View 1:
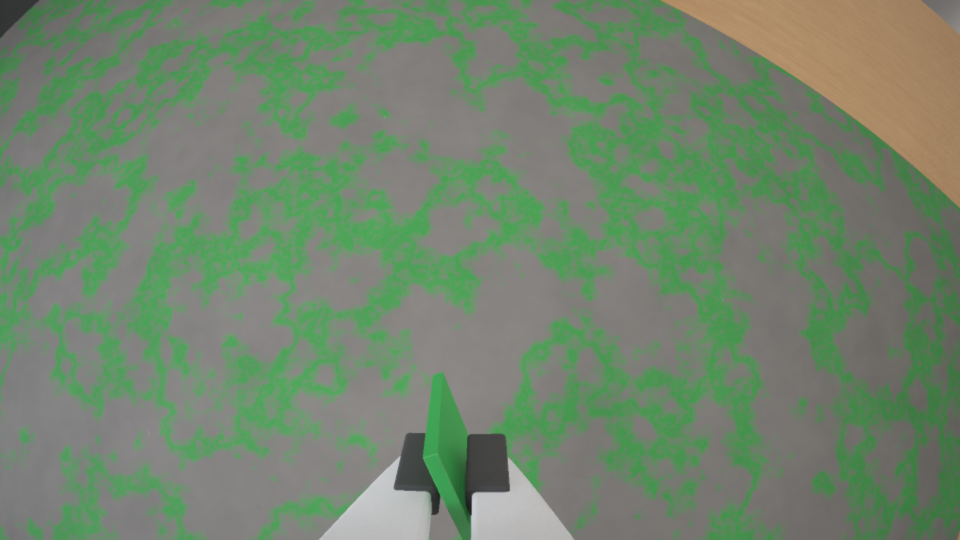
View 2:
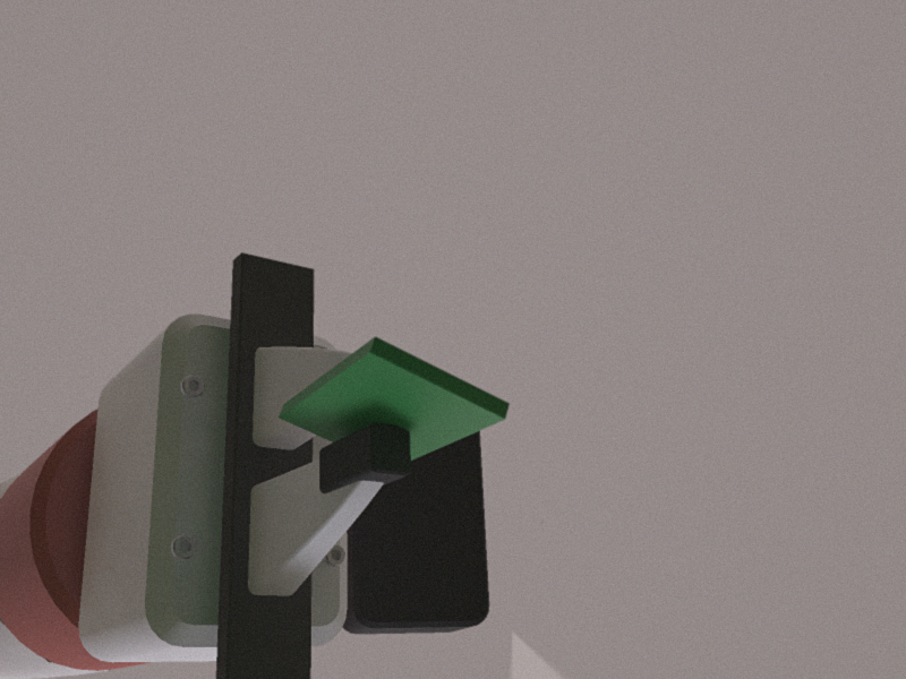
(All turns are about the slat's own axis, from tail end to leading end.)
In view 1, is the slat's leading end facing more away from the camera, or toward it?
Away
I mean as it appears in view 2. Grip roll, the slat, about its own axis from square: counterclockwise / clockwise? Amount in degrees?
19° clockwise
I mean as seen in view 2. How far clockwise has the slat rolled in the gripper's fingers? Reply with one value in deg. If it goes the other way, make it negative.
19
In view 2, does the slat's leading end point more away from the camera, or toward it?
Toward
